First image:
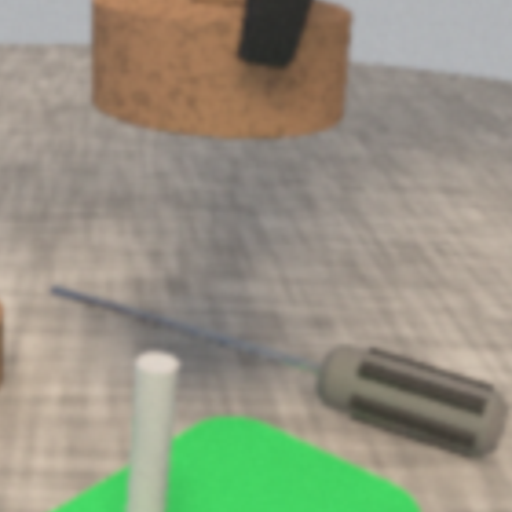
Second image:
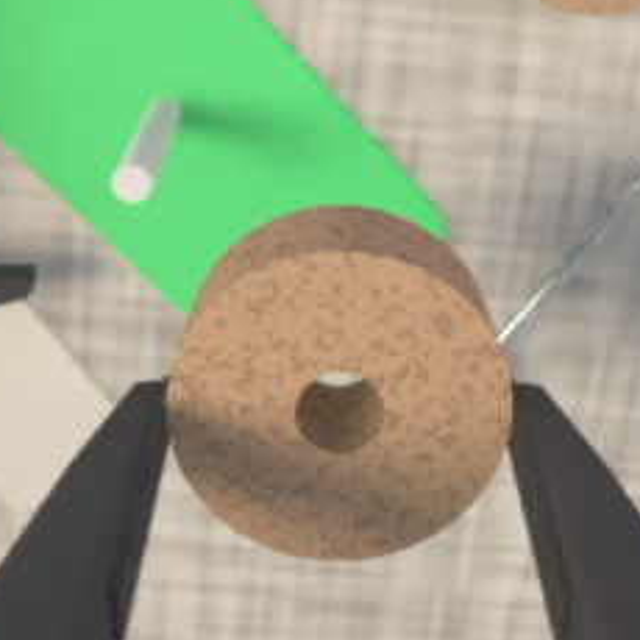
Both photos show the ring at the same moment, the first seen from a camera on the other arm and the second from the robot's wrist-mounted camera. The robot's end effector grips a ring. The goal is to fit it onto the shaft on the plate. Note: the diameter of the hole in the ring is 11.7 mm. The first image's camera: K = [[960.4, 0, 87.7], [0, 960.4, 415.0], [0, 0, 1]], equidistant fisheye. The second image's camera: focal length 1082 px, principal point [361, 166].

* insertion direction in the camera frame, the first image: [-0.03, 0.85, 0.52]
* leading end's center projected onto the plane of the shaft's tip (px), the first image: [203, 276]
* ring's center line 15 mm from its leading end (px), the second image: [339, 399]
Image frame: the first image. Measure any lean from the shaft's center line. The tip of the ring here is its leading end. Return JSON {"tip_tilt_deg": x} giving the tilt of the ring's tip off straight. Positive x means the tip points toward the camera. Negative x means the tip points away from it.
{"tip_tilt_deg": -2}
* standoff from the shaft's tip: 34 mm
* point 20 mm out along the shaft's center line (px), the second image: [111, 226]
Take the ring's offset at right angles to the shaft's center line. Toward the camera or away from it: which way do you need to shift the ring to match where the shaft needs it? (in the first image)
Toward
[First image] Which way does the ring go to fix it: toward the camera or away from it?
Toward the camera, 36 mm.
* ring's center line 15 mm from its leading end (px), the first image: [221, 21]
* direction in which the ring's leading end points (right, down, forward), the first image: [0.00, 0.84, 0.54]
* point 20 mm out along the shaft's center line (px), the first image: [165, 243]
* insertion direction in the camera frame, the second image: [-0.05, -0.31, 0.95]
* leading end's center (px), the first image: [217, 103]
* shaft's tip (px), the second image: [131, 184]
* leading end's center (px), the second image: [338, 349]
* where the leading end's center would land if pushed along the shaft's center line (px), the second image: [332, 259]
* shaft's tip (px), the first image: [157, 362]
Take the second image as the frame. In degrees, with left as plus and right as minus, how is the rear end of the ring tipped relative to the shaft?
+2°
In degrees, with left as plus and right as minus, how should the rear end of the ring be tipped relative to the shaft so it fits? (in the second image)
-2°
